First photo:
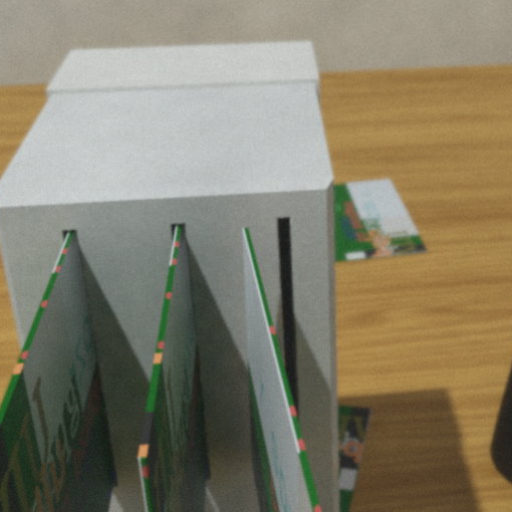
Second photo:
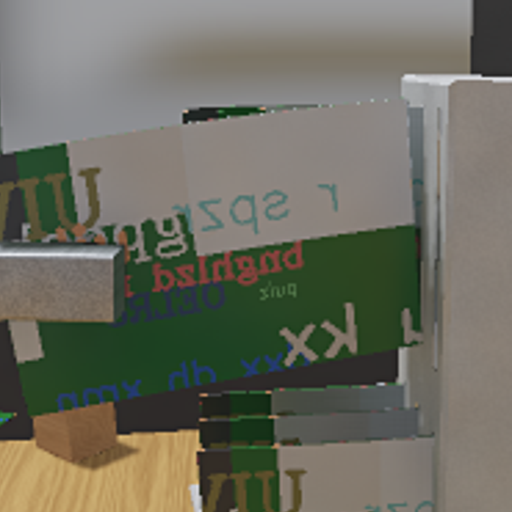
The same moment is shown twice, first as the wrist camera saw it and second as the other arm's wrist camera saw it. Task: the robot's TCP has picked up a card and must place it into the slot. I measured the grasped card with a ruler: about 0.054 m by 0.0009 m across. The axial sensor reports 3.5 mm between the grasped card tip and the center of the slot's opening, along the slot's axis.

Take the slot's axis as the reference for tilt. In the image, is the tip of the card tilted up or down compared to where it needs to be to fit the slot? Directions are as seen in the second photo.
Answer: up

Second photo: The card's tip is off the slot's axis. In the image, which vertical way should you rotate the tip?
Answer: Down

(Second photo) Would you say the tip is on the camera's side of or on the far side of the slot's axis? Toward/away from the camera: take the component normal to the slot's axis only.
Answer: far side

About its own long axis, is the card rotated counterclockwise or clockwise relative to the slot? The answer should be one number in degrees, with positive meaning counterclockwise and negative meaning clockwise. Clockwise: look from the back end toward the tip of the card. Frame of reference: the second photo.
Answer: -1.2

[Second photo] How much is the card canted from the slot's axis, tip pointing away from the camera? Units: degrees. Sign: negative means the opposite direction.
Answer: 7.0
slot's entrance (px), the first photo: (290, 353)
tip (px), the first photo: (250, 356)
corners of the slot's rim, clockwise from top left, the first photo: (277, 220), (290, 219), (300, 469), (289, 470)
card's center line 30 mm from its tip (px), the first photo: (280, 498)
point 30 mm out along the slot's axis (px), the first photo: (298, 480)
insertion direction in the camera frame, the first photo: [-0.12, -0.41, 0.91]
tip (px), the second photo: (414, 224)
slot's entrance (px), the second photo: (437, 242)
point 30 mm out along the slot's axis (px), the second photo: (290, 246)
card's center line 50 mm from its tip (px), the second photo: (177, 260)
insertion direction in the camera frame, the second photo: [0.98, -0.05, 0.20]
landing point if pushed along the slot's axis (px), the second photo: (430, 224)
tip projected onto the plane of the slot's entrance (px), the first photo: (250, 344)

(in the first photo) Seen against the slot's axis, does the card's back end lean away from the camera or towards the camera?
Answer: away

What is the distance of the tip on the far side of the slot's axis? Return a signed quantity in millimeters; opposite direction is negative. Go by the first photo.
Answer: -2.5
